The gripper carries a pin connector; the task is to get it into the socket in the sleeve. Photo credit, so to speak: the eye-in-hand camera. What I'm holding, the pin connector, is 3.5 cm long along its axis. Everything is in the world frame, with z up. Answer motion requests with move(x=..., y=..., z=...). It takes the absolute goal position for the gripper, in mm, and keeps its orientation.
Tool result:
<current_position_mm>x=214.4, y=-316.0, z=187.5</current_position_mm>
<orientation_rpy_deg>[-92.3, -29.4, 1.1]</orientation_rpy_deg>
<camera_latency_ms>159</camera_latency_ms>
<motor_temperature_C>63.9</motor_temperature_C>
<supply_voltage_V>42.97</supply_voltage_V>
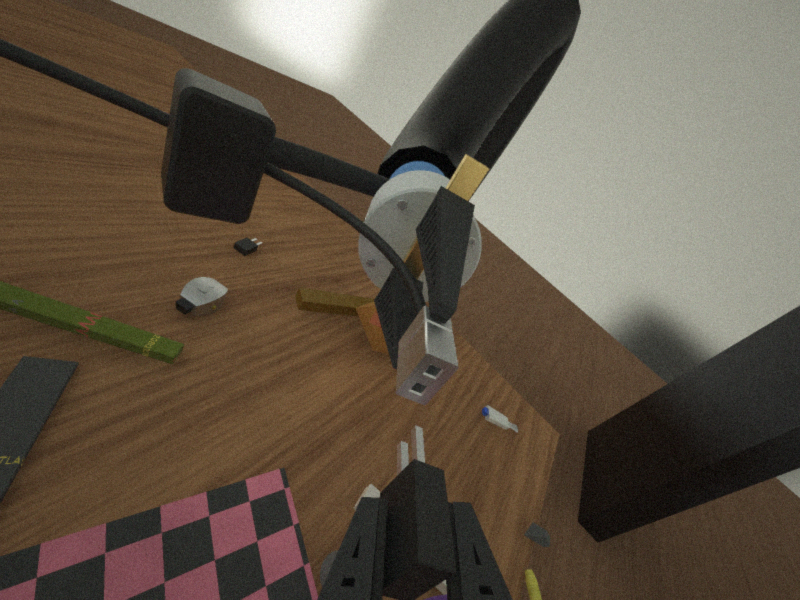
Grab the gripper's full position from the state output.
x=214.4, y=-316.0, z=187.5
